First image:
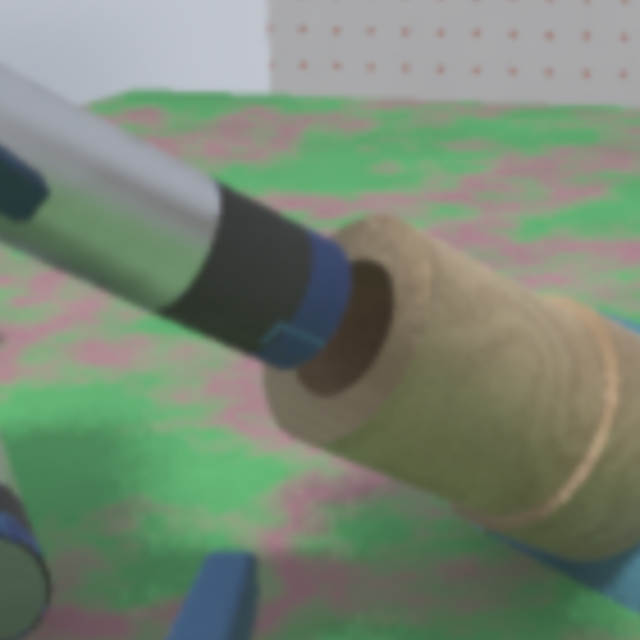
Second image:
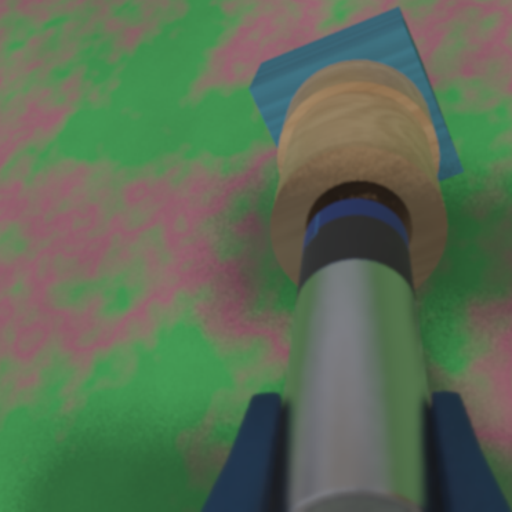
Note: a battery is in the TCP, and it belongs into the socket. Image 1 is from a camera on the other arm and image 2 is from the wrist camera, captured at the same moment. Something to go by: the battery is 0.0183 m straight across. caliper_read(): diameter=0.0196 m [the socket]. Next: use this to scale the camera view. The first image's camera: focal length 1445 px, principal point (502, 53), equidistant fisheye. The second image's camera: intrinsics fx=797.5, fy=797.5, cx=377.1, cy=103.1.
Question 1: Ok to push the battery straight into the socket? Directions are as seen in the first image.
Yes. It's lined up and straight, so push it straight in.
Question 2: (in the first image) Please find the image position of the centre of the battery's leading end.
(304, 304)
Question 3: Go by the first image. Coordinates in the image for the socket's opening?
(342, 327)
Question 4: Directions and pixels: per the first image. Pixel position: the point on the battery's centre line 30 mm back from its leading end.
(114, 212)
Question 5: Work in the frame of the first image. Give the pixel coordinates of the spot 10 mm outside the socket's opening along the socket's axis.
(285, 299)
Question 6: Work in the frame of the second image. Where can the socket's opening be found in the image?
(359, 230)
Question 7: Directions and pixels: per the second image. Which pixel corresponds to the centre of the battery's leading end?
(356, 245)
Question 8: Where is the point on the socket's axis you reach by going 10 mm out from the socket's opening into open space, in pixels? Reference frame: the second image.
(359, 256)
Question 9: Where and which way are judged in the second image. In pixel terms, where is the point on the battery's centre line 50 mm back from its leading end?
(356, 453)
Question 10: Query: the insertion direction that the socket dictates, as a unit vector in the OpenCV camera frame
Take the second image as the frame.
[-0.02, -0.30, 0.95]
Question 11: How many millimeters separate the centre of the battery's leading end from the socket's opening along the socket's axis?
6.7 mm
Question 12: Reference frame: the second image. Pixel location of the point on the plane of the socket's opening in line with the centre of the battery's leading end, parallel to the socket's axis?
(356, 228)
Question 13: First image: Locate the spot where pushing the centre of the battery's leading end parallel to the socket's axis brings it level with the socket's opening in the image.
(342, 323)
